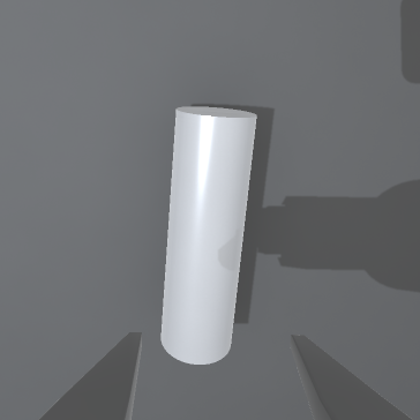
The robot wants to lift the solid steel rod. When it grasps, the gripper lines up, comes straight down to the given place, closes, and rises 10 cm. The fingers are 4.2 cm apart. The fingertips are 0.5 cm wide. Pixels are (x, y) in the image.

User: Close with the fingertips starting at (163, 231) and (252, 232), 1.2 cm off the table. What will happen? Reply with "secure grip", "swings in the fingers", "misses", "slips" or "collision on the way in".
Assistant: secure grip
